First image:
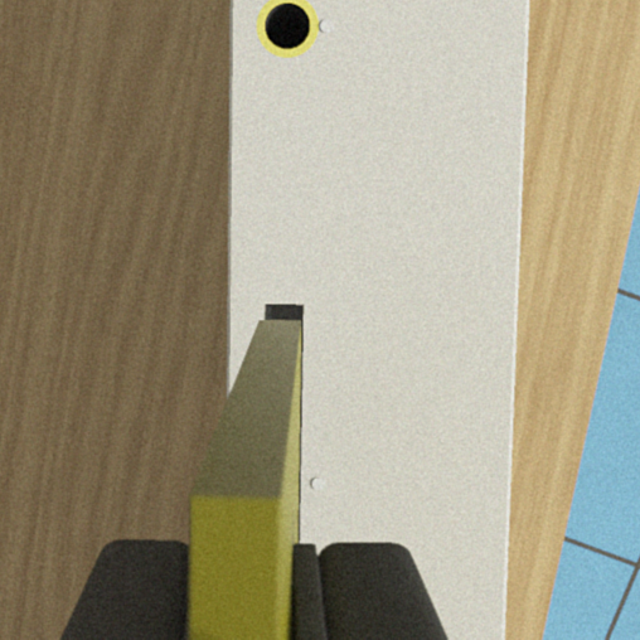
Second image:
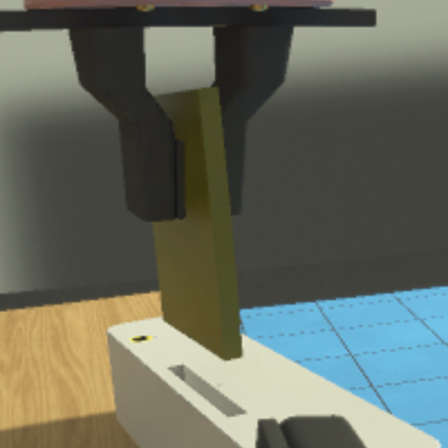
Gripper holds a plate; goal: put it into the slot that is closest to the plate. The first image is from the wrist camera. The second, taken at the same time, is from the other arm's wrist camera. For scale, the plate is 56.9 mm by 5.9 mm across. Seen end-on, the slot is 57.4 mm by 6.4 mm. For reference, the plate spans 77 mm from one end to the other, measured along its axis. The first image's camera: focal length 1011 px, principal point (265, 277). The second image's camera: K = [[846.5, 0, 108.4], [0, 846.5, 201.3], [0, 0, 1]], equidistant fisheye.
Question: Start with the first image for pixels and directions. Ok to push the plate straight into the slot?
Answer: Yes. It's lined up and straight, so guide it straight in.
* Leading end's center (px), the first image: (277, 517)
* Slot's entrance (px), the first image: (280, 482)
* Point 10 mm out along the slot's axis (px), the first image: (278, 502)
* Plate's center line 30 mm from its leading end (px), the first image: (266, 607)
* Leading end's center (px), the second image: (199, 337)
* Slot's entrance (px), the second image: (203, 388)
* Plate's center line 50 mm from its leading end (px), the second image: (184, 181)
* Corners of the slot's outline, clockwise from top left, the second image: (166, 367), (183, 364), (248, 413), (228, 417)
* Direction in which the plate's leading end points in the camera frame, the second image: [0.11, 0.99, 0.10]
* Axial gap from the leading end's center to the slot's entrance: 17.1 mm
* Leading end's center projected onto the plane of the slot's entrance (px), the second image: (203, 388)
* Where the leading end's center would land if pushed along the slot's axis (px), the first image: (281, 481)
